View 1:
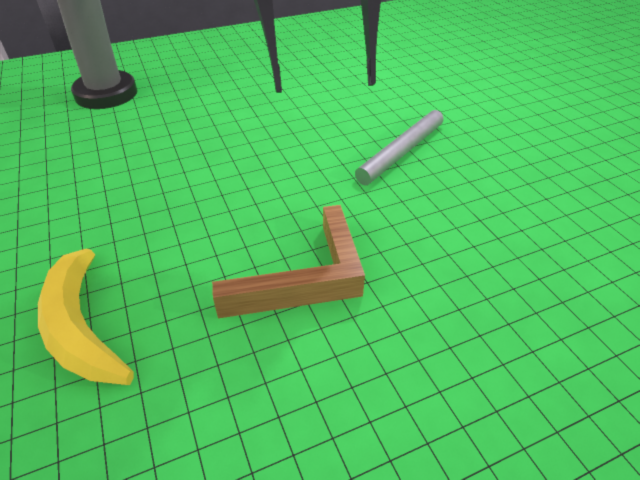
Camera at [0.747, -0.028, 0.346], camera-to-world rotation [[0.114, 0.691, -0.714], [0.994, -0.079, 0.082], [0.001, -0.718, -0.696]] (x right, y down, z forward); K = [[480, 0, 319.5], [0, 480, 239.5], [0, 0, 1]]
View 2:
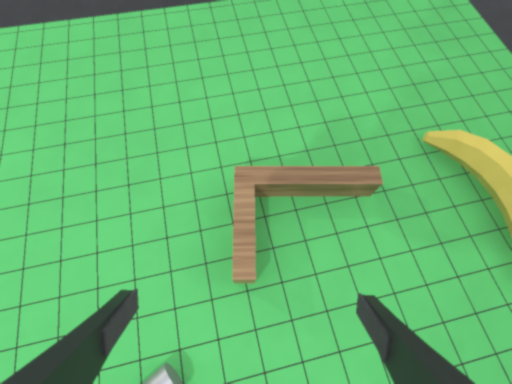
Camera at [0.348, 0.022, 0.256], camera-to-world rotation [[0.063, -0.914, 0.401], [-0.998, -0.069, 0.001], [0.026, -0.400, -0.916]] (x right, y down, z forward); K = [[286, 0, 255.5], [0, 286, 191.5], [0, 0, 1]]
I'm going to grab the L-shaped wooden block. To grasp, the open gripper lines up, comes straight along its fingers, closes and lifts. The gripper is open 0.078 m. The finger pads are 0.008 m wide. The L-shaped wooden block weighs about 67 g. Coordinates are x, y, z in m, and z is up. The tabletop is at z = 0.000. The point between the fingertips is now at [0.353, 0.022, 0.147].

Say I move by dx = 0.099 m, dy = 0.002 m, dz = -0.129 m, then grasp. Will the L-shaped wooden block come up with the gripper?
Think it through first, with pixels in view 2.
Open fingertips: [211, 190] and [297, 193]
Their height above the table: 0.018 m
Way in: clear.
The fingers overlap it by 0.016 m from their tips.
Width at the pads: 0.017 m
Once gripped, the pads press on it head-on.
Weight: about 67 g
Center of mass: [283, 200]
The pads can hold that.
Answer: Yes

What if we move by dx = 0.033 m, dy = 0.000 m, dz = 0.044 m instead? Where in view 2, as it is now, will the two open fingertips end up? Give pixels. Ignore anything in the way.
[108, 155] and [404, 164]

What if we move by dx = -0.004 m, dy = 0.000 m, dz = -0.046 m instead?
[169, 311] and [325, 314]

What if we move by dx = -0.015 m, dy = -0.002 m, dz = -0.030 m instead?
[160, 339] and [340, 343]

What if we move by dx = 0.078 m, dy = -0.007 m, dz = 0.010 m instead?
[186, 107] and [365, 112]

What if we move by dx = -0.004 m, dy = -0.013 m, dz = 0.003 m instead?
[170, 313] and [398, 318]

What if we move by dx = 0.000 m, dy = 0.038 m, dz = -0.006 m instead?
[43, 292] and [250, 296]

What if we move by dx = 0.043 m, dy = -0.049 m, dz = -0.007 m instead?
[277, 202] and [453, 207]

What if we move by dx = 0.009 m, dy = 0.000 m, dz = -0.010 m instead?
[152, 276] and [345, 280]
